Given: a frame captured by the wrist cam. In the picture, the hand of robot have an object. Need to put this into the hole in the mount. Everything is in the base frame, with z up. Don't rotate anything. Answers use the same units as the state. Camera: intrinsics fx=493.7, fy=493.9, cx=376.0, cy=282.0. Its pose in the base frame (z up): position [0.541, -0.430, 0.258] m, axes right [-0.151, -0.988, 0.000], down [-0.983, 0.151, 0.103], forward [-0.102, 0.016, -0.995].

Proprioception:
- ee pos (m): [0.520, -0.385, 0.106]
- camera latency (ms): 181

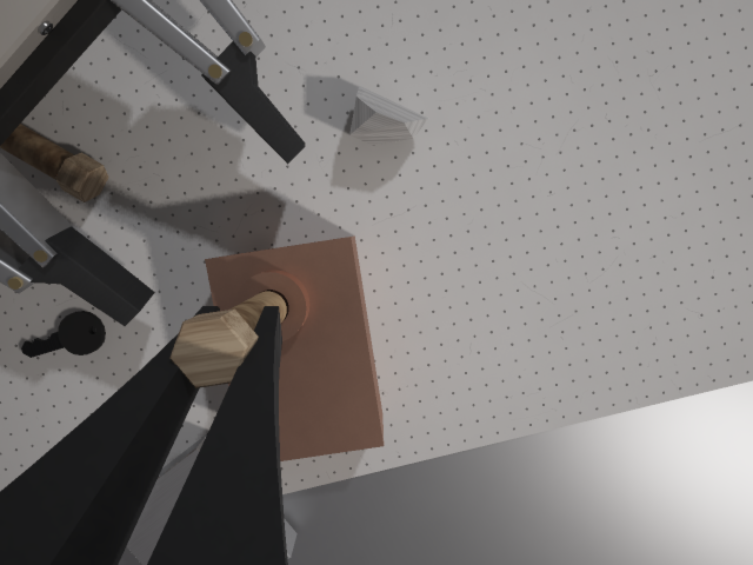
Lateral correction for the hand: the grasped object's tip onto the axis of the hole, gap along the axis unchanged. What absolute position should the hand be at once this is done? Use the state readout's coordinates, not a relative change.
[0.520, -0.385, 0.106]
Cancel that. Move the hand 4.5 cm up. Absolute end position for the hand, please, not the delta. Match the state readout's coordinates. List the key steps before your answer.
Now at [0.520, -0.385, 0.106]
Move by [0.000, 0.000, 0.045]
x: 0.520 + 0.000 = 0.520
y: -0.385 + 0.000 = -0.385
z: 0.106 + 0.045 = 0.151
So: [0.520, -0.385, 0.151]
